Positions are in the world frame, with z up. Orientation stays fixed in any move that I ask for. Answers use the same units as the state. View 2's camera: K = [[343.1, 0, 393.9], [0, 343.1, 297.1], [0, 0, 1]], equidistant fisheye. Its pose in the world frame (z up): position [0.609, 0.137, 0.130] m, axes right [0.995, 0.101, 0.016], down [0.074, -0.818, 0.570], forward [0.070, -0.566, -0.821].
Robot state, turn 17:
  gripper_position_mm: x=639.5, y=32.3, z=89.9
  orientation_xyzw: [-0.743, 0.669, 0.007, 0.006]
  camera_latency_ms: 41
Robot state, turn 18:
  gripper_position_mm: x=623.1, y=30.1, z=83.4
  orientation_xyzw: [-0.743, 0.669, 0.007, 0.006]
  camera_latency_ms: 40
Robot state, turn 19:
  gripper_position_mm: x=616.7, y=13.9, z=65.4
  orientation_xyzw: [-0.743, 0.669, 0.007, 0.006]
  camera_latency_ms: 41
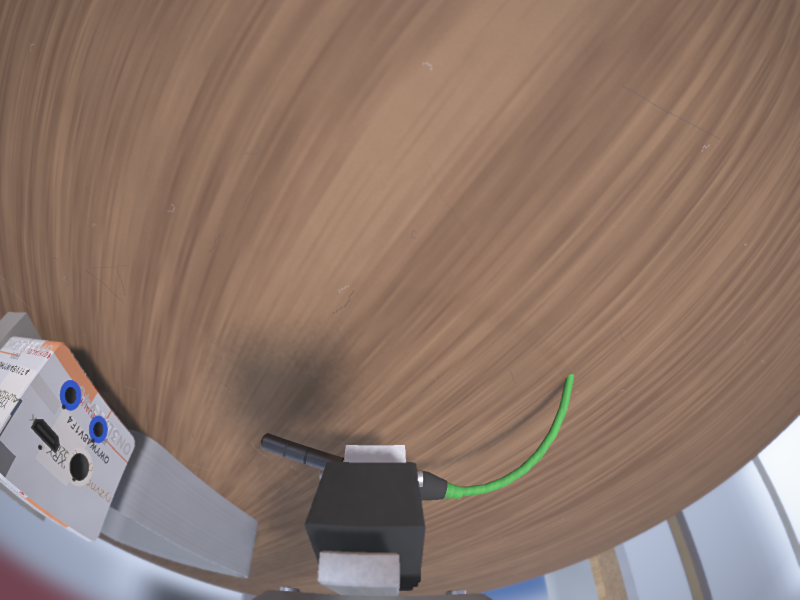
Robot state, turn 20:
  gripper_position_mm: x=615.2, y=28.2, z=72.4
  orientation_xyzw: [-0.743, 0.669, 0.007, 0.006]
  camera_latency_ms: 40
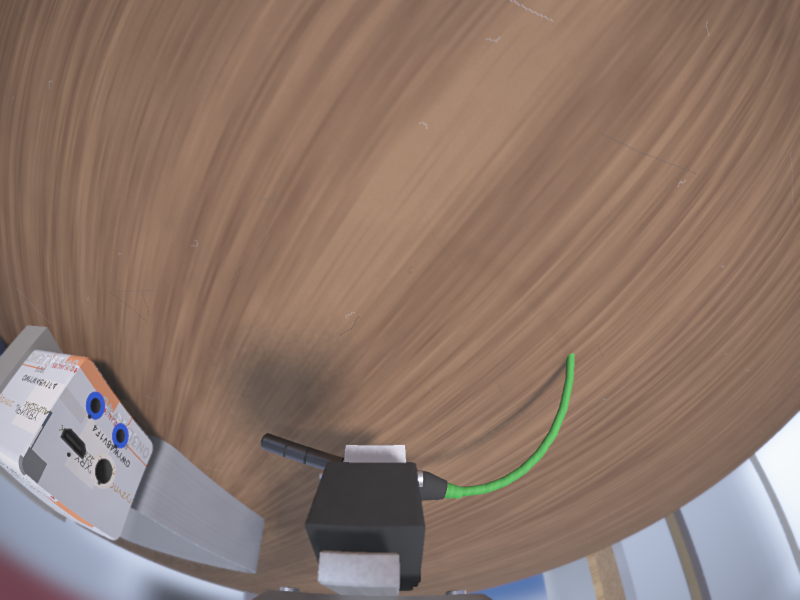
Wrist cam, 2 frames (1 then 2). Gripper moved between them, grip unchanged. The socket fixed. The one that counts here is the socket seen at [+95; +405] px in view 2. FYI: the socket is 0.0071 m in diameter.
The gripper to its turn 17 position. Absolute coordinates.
x=639.5, y=32.3, z=89.9
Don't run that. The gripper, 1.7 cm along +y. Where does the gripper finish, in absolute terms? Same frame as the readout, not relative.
x=615.2, y=45.2, z=72.4
